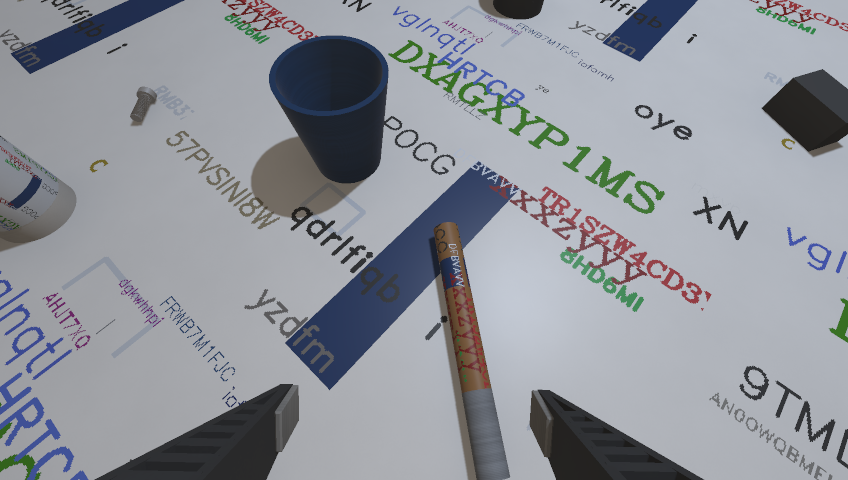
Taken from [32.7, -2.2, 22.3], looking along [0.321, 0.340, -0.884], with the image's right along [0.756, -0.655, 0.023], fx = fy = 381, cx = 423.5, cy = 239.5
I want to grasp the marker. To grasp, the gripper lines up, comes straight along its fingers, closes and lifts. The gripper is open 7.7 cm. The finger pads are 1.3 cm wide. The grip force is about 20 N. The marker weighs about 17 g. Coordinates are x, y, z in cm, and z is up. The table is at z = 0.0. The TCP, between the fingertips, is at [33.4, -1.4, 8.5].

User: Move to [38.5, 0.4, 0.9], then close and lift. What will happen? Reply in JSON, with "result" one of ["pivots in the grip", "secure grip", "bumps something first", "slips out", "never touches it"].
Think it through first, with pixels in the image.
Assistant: Open fingertips: [395, 325] and [530, 329]
Their height above the table: 0.9 cm
Way in: clear.
The fingers overlap it by 1.3 cm from their tips.
Width at the pads: 1.6 cm
Once gripped, the pads press on it about 10° from head-on.
Weight: about 17 g
Center of mass: [466, 335]
The pads can hold that.
Answer: {"result": "secure grip"}
